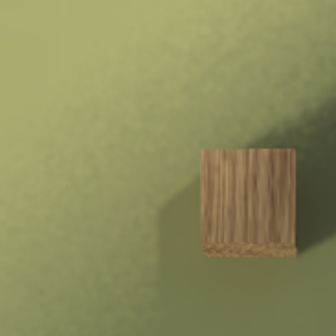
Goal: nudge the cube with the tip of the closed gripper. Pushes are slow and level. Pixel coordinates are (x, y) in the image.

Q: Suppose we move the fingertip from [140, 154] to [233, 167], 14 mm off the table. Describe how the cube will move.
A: It slides, and turns clockwise by about 20° (seen from above).
